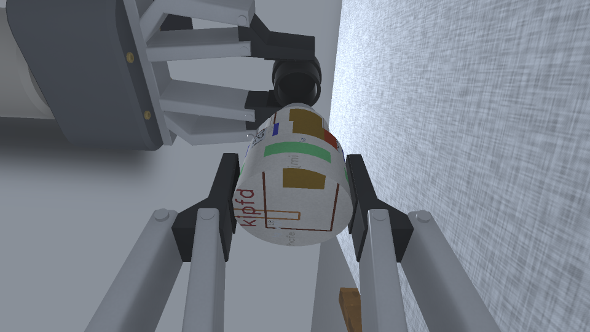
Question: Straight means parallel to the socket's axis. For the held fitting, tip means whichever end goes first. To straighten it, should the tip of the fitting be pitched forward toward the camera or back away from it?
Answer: The tip should be pitched back away from the camera.
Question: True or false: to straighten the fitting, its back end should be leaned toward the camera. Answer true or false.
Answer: true
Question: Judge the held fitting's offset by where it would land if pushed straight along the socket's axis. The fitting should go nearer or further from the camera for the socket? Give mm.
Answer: Nearer, 5 mm.
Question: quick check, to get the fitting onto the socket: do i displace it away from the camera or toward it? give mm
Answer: toward the camera, 5 mm
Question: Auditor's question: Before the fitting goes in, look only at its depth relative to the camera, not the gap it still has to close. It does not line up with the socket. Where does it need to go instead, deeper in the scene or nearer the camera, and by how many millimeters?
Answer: Nearer the camera, 5 mm
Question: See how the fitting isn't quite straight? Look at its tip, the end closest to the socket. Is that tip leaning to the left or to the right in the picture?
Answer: Right
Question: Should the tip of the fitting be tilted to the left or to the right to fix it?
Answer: The tip should be tilted to the left.
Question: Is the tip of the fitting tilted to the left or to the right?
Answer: The tip is tilted to the right.
